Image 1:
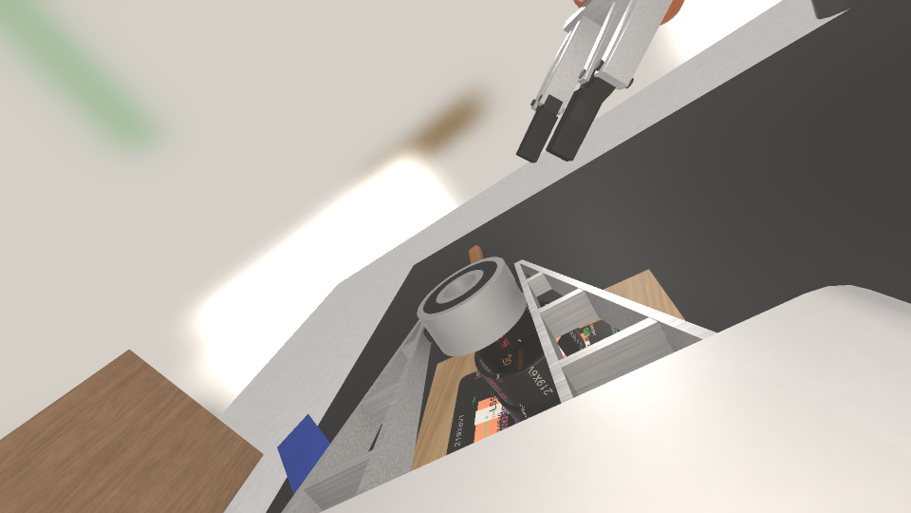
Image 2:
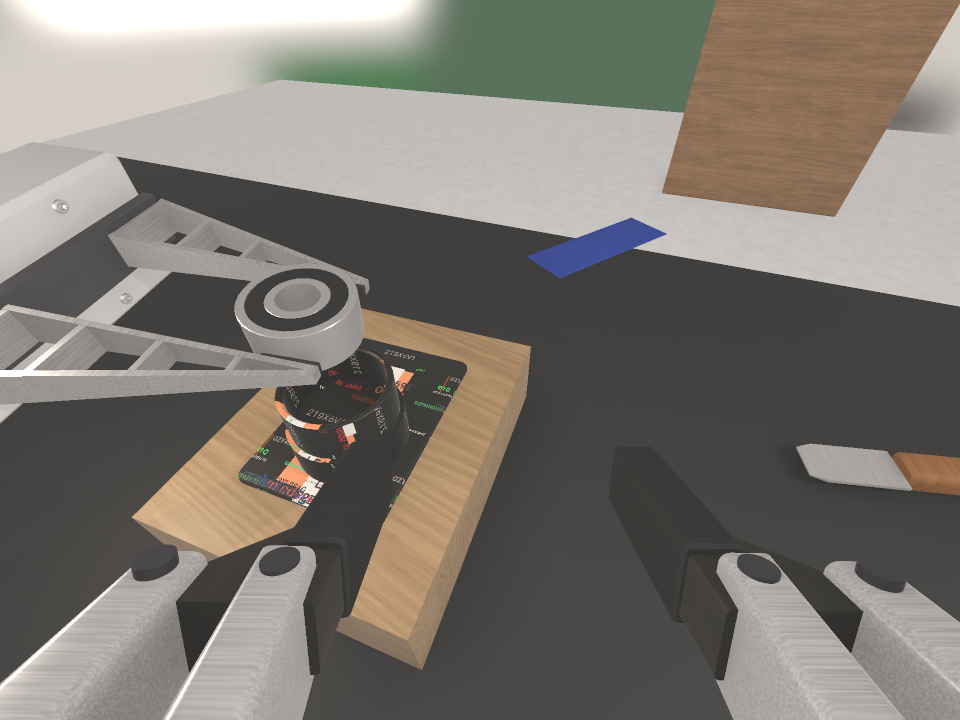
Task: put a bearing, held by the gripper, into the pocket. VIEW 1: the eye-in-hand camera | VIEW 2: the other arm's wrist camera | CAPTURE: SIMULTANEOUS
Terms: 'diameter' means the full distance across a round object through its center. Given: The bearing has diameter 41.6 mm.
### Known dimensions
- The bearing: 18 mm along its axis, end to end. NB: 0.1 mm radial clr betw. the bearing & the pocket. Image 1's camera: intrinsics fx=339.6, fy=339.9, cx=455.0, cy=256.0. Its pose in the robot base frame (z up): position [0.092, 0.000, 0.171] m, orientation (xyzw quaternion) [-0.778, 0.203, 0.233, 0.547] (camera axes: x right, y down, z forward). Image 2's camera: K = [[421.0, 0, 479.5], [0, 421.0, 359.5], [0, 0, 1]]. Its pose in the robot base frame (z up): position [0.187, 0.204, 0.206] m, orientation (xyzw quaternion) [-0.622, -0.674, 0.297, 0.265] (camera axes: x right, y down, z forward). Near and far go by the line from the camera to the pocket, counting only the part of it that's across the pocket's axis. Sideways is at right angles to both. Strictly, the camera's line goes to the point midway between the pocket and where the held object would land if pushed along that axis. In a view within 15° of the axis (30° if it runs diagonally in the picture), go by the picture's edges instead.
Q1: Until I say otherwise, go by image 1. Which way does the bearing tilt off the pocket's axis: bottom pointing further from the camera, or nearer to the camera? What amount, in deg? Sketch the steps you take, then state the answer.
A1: If it were straight, the bearing would be seen about 62° from end-on
It's seen about 66° from end-on
Its upper end leans 66 - 62 = 4° further from the camera, so its bottom points nearer to the camera
=> Nearer, 4°

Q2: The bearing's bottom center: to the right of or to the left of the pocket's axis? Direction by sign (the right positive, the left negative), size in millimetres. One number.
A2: -8.0

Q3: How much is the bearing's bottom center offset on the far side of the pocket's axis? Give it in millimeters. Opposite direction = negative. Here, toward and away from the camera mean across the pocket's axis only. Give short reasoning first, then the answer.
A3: Image 1: bottom at (482, 320), pocket at (516, 334)
Image 2: bottom at (309, 334), pocket at (335, 382)
Let g be the gap along the axis, d the offset away from image 1's camera, and s the offset to the right in image 1
s ≈ -8.0 mm
In image 1 it looks 12.9 mm out along the axis: 0.84 g + 0.55 d + 0.02 s = 12.9
In image 2 it looks -2.8 mm across the axis (right is positive): 0.93 d - 0.37 s = -2.8
Solving: g = 19.6 mm, d = -6.2 mm
=> -6.2

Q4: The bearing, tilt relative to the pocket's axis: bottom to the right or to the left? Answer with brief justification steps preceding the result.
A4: Bottom at (482, 320)
10 mm back along its center line: (469, 301)
If it were straight, that would be at (468, 303)
The difference has a component of 2.0 px to the right
At about 2.43 px/mm, that's 2.0 / 2.43 = 0.8 mm
Its upper end leans asin(0.8 / 10) = 5° that way, so its bottom points to the left
=> Left
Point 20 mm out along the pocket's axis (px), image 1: (492, 303)
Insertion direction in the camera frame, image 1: [0.58, 0.76, 0.29]
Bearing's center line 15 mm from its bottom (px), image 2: (300, 304)
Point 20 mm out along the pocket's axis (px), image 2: (322, 345)
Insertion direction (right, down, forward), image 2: [0.01, 0.73, 0.68]
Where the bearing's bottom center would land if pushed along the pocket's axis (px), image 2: (323, 370)
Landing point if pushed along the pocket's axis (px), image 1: (507, 352)
